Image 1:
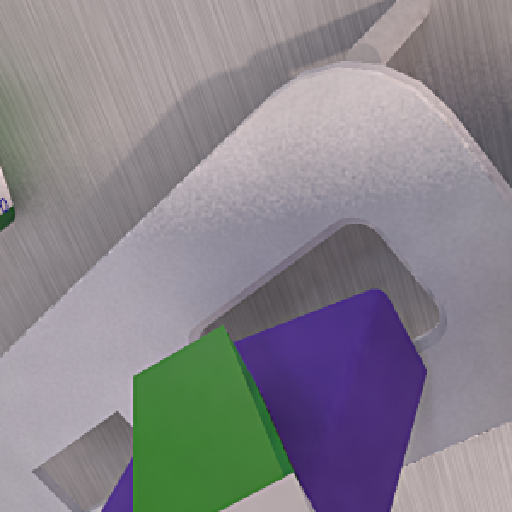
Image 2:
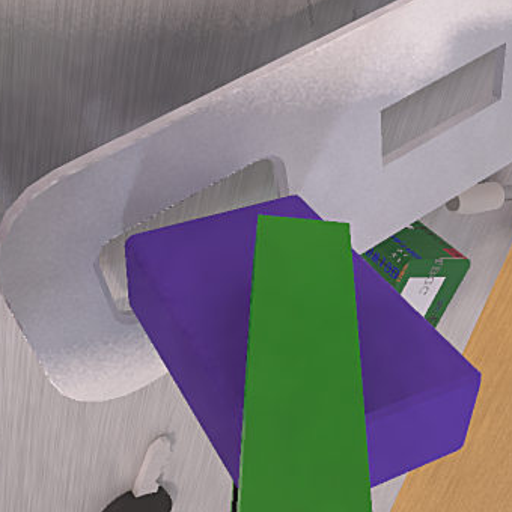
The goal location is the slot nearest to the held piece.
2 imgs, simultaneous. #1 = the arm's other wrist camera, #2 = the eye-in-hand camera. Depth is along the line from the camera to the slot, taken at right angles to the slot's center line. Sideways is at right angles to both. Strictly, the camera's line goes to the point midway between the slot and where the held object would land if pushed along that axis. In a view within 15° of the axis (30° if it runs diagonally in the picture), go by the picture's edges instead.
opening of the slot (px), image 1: (306, 335)
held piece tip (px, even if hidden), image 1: (301, 366)
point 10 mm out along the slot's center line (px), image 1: (284, 367)
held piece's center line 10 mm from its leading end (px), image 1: (286, 401)
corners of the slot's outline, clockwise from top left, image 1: (187, 342), (358, 217), (448, 326), (264, 428)
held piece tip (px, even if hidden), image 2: (214, 248)
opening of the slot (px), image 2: (200, 241)
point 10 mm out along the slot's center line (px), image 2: (225, 267)
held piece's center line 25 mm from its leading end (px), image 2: (272, 321)
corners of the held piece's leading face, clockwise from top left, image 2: (127, 237), (295, 195), (290, 258), (131, 303)
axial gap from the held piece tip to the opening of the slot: 6.2 mm
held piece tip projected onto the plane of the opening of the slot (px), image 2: (199, 232)
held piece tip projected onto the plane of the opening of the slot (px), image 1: (314, 346)
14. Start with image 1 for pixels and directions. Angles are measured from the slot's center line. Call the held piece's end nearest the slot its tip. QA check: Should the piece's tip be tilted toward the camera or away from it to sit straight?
The tip should be tilted 3.4° toward the camera.
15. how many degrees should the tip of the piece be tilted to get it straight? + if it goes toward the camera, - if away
+3.4°
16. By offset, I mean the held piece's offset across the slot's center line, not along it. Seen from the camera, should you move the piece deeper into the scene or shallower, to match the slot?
Shallower
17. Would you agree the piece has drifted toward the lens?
No
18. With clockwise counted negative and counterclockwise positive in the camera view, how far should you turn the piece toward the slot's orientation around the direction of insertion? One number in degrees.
+13.7°
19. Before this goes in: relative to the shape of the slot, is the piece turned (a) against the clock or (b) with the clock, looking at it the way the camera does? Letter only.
b
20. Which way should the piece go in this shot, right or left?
It should go left.
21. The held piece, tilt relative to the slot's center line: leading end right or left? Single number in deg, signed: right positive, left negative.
-5.9
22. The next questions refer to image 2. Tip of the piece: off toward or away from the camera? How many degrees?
Away, 5.9°
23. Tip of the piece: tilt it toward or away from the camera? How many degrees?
Toward, 5.9°
